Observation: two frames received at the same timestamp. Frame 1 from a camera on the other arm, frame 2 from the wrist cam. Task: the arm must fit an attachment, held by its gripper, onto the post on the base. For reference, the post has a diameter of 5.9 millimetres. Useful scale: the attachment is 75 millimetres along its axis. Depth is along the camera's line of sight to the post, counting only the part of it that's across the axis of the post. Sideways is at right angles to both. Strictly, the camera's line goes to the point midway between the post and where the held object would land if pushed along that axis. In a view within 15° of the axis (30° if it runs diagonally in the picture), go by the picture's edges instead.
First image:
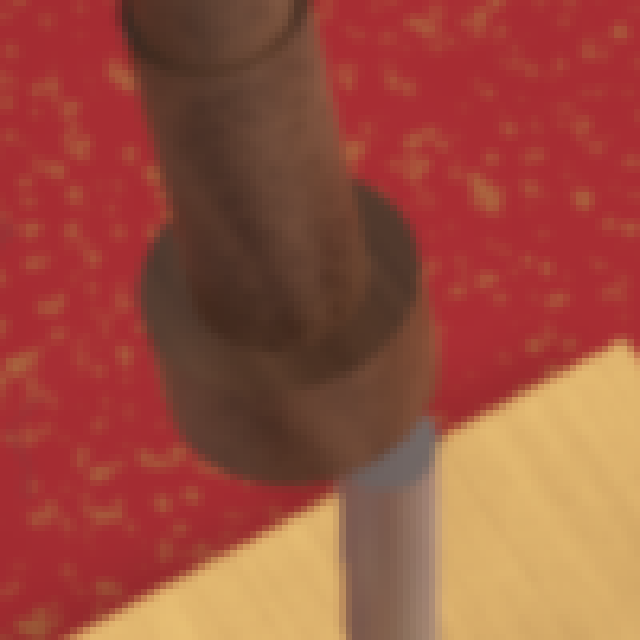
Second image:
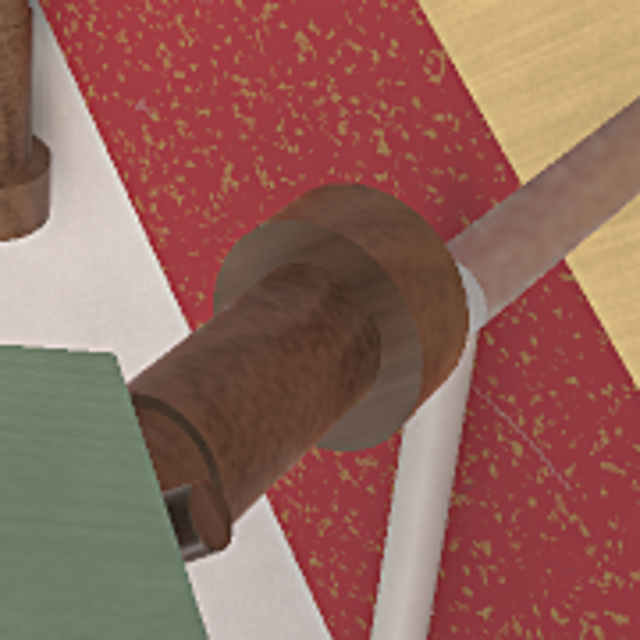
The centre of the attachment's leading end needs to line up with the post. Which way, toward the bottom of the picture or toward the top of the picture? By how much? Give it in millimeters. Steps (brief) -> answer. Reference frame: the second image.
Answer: Leading end at (366, 290), post at (451, 294)
Gap along the axis ≈ 9.5 mm
Pushed straight on, it lands at (439, 235)
Its miss has a component of 54.7 px toward the top of the picture
Scale that way ≈ 14.66 px/mm
Offset = 54.7 / 14.66 = 3.7 mm
Final answer: Down, 3.7 mm
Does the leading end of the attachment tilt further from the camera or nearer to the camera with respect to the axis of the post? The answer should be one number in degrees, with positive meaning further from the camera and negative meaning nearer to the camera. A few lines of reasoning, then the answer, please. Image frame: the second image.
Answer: If it were straight, the attachment would be seen about 46° from end-on
It's seen about 33° from end-on
Its rear end leans 46 - 33 = 13° nearer to the camera, so its leading end points further from the camera
Final answer: 13
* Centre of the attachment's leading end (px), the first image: (302, 375)
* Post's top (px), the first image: (387, 443)
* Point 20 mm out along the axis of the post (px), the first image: (382, 276)
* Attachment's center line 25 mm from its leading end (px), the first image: (231, 74)
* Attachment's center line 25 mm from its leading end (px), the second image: (196, 438)
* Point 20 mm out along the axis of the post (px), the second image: (291, 422)
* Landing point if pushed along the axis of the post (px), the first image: (306, 452)
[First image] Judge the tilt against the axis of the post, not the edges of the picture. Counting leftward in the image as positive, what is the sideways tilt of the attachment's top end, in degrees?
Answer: 6°
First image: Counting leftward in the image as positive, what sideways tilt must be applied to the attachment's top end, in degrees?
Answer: -6°
